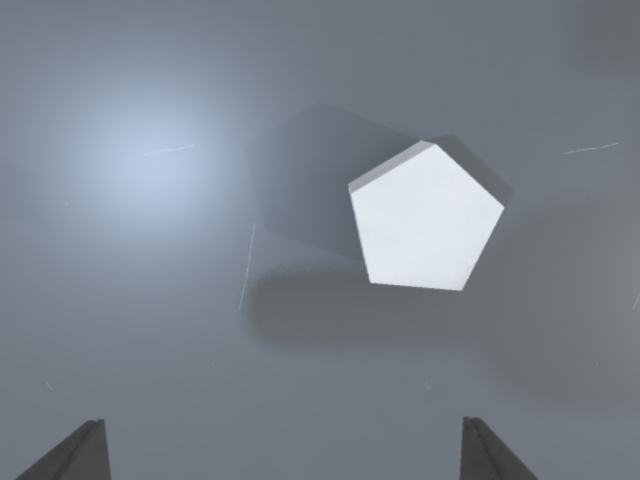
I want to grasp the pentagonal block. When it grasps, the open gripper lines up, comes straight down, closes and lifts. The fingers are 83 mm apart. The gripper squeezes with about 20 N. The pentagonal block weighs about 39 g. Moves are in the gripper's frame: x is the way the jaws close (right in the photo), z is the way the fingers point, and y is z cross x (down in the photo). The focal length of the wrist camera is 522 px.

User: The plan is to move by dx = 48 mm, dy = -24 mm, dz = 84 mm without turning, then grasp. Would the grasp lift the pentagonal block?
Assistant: Yes

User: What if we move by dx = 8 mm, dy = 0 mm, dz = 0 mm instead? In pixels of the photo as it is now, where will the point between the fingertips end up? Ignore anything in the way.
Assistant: (318, 449)

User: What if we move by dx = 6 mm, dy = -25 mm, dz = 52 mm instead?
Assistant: (312, 279)
